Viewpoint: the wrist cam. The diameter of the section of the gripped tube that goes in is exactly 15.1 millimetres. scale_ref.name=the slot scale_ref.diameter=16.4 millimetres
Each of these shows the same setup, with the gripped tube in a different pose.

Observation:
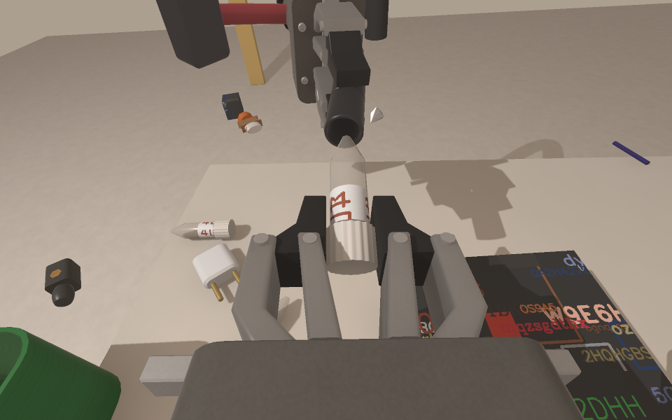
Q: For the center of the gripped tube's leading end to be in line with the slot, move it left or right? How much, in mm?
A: 2 mm left

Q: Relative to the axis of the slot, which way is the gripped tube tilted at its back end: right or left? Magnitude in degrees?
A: 6° right

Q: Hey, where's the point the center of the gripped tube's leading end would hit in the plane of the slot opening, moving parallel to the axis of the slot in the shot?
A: [347, 124]

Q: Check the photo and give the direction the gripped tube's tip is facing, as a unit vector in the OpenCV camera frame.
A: [-0.01, -0.89, 0.46]

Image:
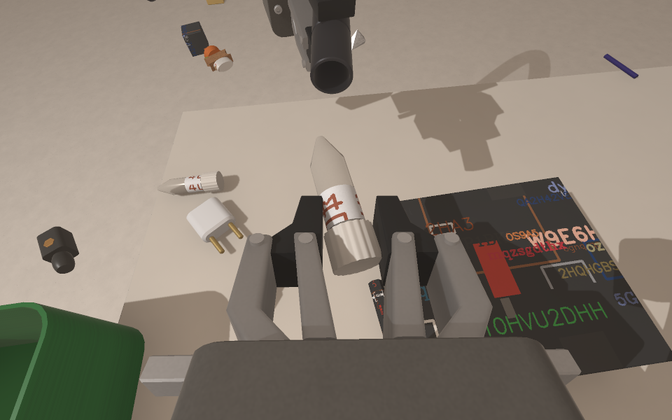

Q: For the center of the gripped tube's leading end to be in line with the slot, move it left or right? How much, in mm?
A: 5 mm right

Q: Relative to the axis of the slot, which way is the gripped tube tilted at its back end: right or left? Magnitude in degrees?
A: 14° right

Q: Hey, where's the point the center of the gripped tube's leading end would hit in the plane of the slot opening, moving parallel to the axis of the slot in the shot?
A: [320, 98]

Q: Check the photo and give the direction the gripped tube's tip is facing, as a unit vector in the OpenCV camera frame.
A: [-0.26, -0.87, 0.42]

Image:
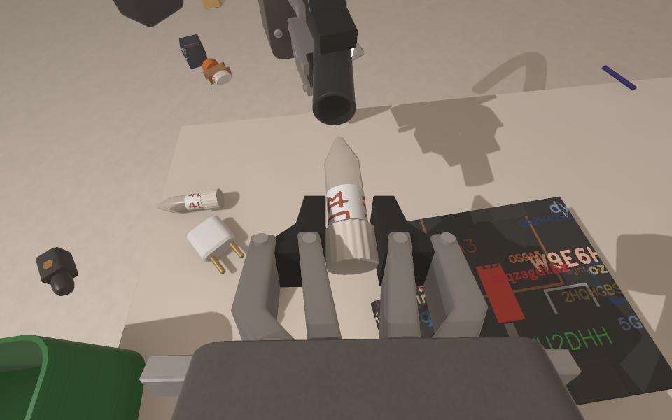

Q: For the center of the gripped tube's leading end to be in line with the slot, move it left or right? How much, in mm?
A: 2 mm left

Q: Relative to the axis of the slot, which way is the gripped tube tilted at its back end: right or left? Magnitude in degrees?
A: 3° right

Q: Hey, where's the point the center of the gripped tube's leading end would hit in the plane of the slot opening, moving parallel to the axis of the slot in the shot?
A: [338, 122]

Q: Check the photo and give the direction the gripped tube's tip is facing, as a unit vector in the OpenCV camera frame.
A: [-0.08, -0.88, 0.48]

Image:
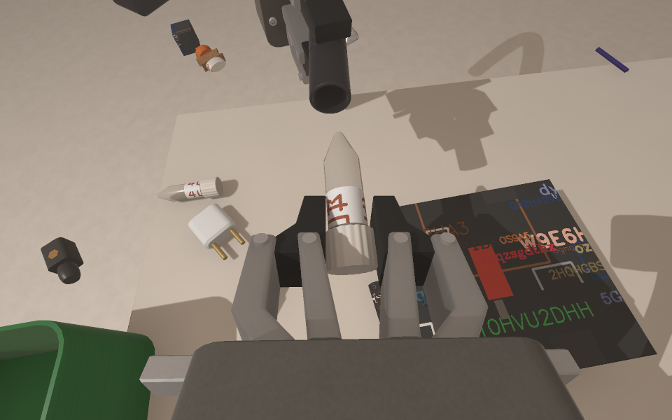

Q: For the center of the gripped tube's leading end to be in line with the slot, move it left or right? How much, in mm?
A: 3 mm left

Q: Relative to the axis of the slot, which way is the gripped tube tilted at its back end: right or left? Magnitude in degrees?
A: 2° right

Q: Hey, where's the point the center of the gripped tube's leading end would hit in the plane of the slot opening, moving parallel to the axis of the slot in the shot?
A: [336, 101]

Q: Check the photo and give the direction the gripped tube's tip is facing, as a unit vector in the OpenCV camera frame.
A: [-0.08, -0.92, 0.37]

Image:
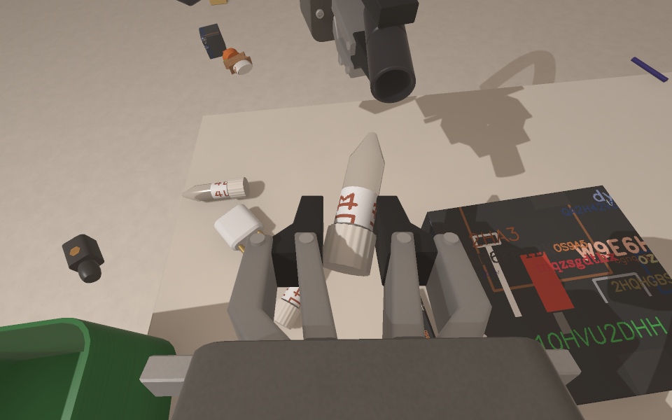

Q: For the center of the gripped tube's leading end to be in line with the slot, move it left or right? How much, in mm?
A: 11 mm right

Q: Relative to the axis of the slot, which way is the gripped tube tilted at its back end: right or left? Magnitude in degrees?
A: 15° left

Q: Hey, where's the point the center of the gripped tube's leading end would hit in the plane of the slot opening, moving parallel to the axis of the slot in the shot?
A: [369, 105]

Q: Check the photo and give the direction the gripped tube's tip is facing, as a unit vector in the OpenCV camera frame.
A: [0.22, -0.91, 0.34]

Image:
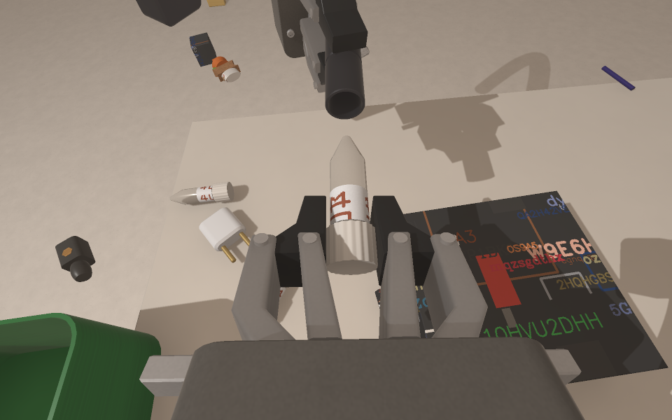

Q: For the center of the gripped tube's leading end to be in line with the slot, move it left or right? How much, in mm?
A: 0 mm

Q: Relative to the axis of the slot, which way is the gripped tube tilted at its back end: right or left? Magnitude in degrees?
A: 0°

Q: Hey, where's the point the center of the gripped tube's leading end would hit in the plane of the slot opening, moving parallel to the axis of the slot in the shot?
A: [345, 105]

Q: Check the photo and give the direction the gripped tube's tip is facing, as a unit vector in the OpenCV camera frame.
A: [-0.01, -0.89, 0.46]

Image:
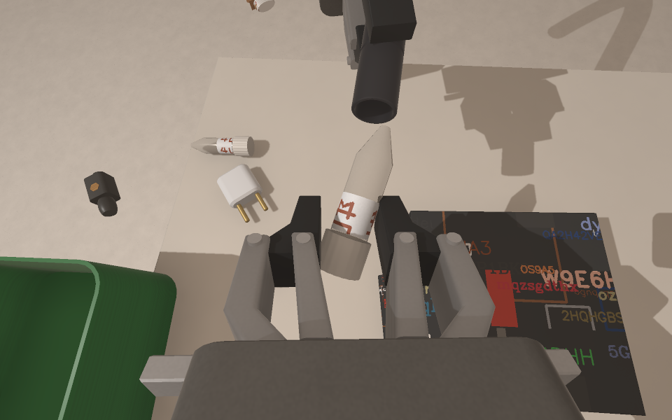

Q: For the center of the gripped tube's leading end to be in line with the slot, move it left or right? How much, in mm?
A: 6 mm left

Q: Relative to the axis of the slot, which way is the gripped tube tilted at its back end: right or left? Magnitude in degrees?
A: 11° left

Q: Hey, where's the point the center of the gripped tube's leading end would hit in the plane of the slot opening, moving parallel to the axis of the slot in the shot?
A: [388, 104]

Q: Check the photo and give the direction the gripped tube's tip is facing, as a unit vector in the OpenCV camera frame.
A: [0.32, -0.95, -0.01]

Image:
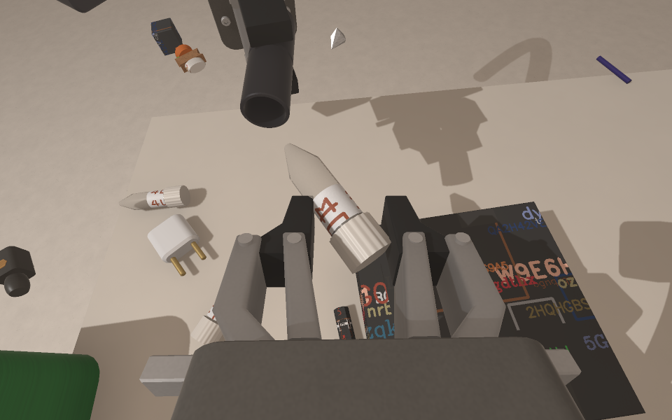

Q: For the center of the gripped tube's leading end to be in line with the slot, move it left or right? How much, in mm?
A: 10 mm left

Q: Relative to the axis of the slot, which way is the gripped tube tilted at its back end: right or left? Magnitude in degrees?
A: 34° right

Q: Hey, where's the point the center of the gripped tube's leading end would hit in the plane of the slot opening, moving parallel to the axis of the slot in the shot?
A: [288, 135]

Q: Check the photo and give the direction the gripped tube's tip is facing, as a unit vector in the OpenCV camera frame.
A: [-0.57, -0.76, 0.31]
